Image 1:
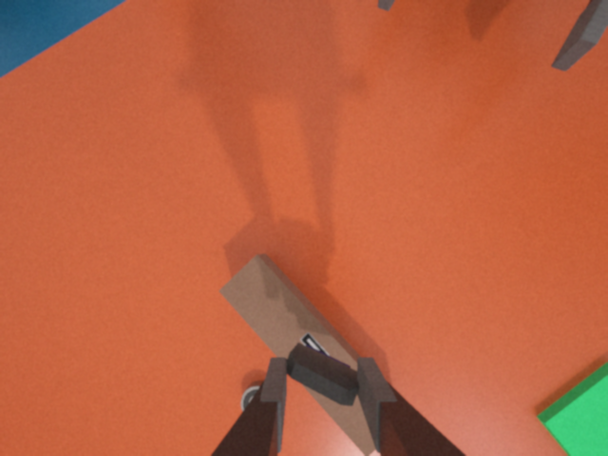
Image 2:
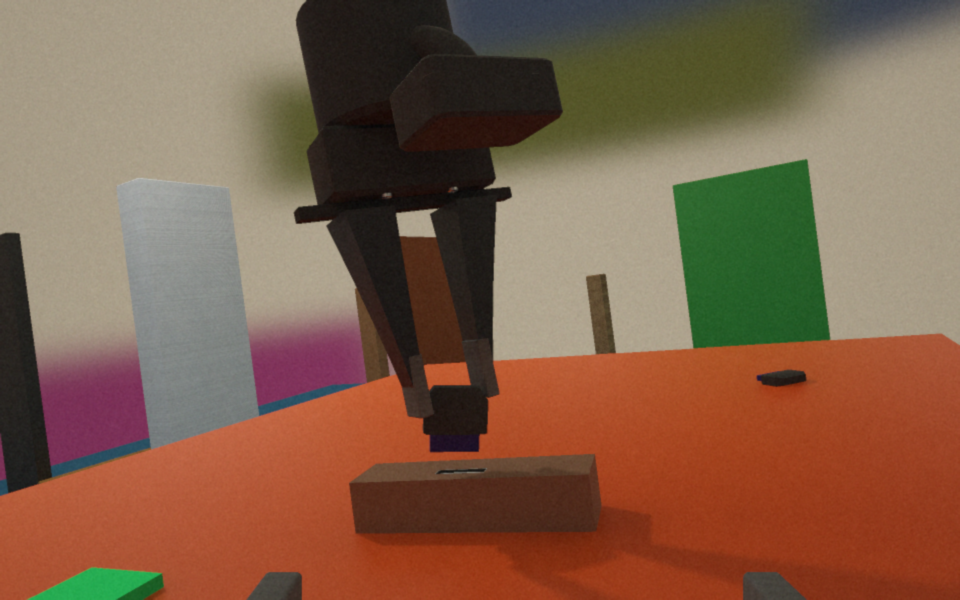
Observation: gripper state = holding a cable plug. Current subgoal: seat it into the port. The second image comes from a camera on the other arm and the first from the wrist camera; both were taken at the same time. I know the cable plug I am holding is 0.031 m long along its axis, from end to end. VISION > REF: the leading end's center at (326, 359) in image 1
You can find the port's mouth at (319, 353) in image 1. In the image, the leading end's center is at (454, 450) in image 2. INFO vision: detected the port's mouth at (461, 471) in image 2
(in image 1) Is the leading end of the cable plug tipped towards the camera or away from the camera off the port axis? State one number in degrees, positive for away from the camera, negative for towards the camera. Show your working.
Leading end at (326, 359)
30 mm back along its center line: (318, 382)
If it were straight, that would be at (328, 392)
The difference has a component of 9.3 px towards the camera
At about 2.71 px/mm, that's 9.3 / 2.71 = 3.4 mm
Its rear end leans asin(3.4 / 30) = 7° that way, so its leading end points away from the camera
Final answer: 7
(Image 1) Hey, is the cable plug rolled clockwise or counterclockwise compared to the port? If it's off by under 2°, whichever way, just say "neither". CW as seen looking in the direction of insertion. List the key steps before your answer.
Across its leading end, its midline runs from (304, 348) to (348, 370)
Matched to the port, that would run from (310, 340) to (342, 379)
So it's rolled about 25° counterclockwise
Final answer: counterclockwise
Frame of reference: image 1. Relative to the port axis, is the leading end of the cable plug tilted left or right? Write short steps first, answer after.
Leading end at (326, 359)
30 mm back along its center line: (318, 382)
If it were straight, that would be at (328, 392)
The difference has a component of 9.7 px left
At about 2.62 px/mm, that's 9.7 / 2.62 = 3.7 mm
Its rear end leans asin(3.7 / 30) = 7° that way, so its leading end points right
Final answer: right
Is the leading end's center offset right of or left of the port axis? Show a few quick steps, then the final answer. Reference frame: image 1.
Leading end at (326, 359), port at (319, 353)
Gap along the axis ≈ 11.0 mm
Pushed straight in, it lands at (325, 350)
Its miss has a component of 5.7 px right
Scale that way ≈ 1.87 px/mm
Offset = 5.7 / 1.87 = 3.0 mm
Final answer: right
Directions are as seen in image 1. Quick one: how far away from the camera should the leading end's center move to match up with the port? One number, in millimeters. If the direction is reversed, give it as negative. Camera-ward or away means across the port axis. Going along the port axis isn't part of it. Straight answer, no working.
1.4
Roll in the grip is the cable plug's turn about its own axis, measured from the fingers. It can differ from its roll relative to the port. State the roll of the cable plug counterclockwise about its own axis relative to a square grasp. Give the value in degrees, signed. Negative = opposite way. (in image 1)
-23
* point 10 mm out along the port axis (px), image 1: (320, 361)
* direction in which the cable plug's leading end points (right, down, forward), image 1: [0.18, 0.17, 0.97]
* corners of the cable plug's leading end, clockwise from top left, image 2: (429, 449), (477, 449), (479, 452), (429, 452)
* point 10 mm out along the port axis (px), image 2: (458, 450)
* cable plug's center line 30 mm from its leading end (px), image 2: (456, 388)
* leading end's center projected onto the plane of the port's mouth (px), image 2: (457, 473)
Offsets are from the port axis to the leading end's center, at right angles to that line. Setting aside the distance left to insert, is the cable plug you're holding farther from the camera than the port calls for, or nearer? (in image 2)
Nearer
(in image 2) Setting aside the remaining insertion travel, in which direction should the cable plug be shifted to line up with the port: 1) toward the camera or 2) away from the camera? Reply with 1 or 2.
2
